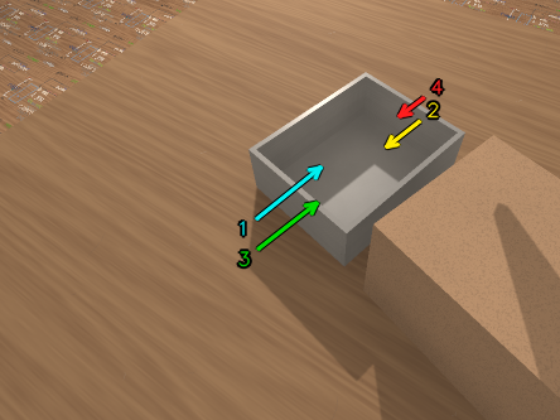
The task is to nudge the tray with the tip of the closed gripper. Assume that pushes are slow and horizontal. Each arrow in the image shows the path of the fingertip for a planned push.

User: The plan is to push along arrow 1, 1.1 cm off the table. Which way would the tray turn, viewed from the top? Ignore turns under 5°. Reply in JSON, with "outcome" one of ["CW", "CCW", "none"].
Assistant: {"outcome": "CW"}
